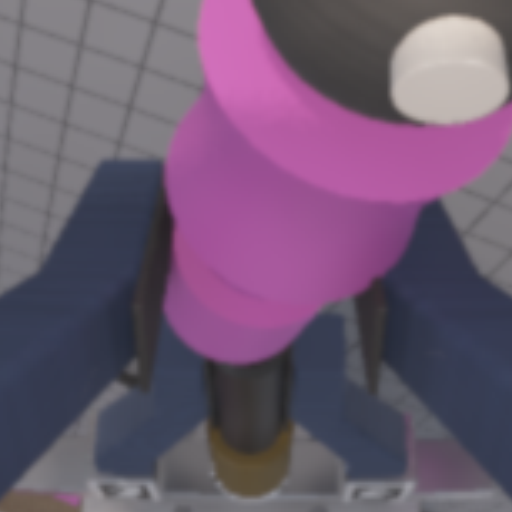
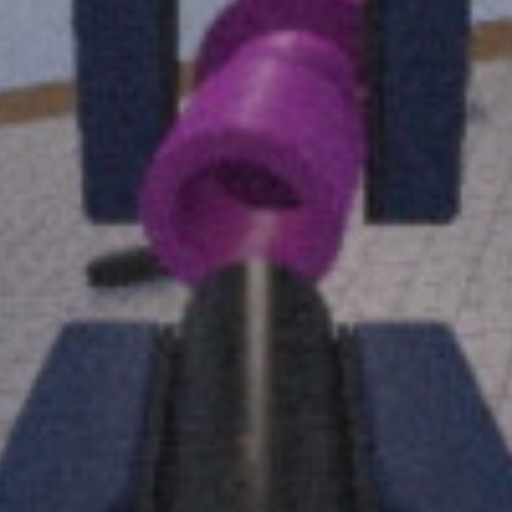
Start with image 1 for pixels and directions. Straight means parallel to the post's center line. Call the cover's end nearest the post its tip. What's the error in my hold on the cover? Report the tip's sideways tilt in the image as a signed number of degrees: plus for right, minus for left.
-11°
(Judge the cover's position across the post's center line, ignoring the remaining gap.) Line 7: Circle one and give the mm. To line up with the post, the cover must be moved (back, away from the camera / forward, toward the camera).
Back, away from the camera, 1.8 mm
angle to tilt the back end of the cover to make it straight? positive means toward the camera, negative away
-9°
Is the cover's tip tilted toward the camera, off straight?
No.
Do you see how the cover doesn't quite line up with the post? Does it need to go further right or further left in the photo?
It needs to go further right.
